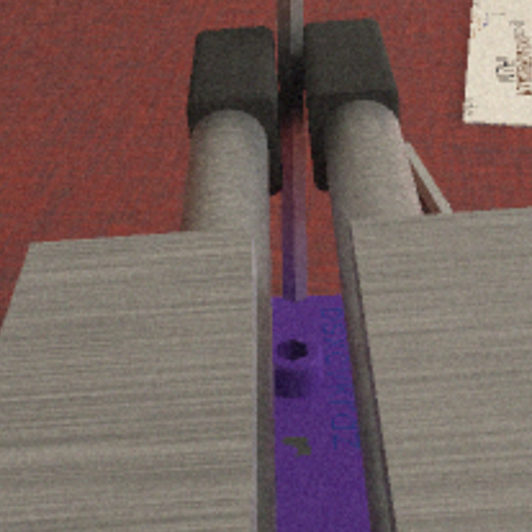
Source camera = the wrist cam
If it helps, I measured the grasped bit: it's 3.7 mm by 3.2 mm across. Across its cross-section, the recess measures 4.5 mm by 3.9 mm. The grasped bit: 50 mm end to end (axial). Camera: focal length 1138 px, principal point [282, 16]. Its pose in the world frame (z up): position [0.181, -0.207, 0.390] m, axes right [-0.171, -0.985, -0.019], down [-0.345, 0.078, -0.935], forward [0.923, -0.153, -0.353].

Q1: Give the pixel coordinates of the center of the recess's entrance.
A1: [292, 350]
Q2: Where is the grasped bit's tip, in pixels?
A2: [295, 296]
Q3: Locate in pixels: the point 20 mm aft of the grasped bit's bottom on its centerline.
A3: [292, 161]
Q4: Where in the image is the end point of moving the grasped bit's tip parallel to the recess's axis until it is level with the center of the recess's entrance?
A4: [295, 308]
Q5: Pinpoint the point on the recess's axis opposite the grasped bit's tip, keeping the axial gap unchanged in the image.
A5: [291, 336]
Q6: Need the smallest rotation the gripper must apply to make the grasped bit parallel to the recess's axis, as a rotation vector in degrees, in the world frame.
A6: [0, 0, 0]
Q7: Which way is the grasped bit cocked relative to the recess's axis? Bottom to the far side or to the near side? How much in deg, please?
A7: 0°
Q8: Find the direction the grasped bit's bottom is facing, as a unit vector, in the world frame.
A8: [0.00, 0.00, -1.00]
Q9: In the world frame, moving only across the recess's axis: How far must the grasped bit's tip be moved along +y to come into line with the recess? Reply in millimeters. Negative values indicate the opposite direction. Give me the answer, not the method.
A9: 2.0
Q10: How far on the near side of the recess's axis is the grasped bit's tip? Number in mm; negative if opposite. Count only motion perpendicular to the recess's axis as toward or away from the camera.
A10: -8.8
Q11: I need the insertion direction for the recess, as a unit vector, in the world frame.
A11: [0.00, 0.00, -1.00]
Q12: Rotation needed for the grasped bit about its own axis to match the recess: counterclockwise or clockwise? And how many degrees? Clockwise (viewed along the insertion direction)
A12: Unclear from this view: probably between 14° clockwise and 19° counterclockwise. I'd look again from closer, or from another side.
